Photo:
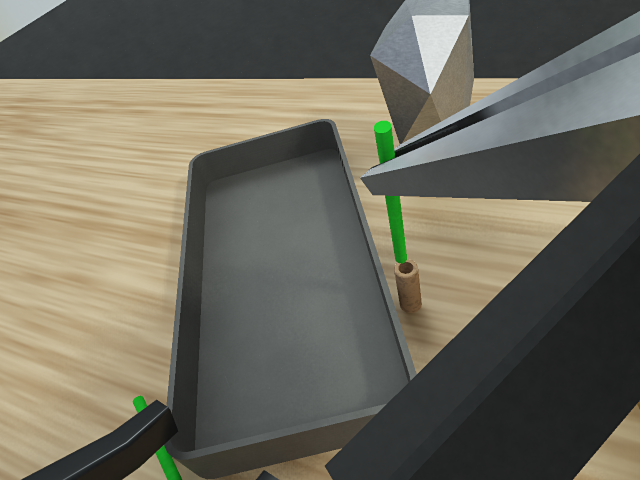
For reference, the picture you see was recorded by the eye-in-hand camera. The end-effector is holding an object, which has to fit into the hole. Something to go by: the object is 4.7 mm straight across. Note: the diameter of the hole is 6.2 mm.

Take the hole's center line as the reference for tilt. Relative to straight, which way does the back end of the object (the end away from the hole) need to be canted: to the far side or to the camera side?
Far side

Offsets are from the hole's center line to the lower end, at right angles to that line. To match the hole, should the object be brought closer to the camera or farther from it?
Farther

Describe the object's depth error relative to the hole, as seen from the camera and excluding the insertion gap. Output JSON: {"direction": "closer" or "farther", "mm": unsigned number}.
{"direction": "closer", "mm": 2.3}

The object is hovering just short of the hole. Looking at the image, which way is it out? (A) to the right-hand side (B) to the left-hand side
B

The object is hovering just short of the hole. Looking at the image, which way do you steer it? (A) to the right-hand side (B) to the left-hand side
A

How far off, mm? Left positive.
1.3 mm
